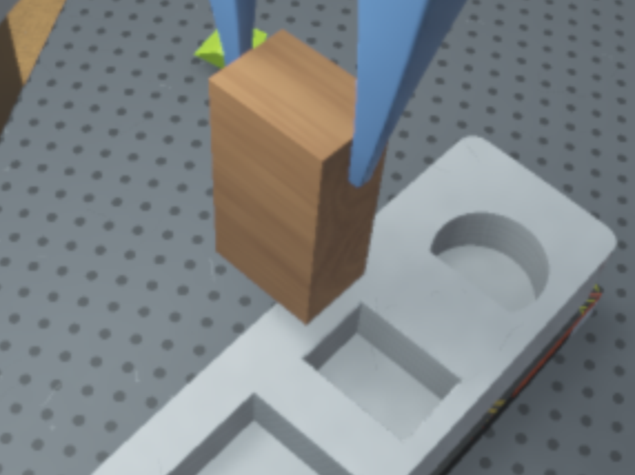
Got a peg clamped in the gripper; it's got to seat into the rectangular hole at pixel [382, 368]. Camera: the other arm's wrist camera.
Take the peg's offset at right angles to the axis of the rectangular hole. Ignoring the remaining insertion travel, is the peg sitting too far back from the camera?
Yes.
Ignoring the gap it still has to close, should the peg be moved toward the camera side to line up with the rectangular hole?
Yes
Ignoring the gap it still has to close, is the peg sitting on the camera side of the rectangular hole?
No
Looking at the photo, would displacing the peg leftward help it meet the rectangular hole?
No
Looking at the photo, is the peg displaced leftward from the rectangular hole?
Yes
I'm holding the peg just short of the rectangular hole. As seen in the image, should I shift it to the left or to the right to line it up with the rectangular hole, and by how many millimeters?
To the right, 34.0 mm
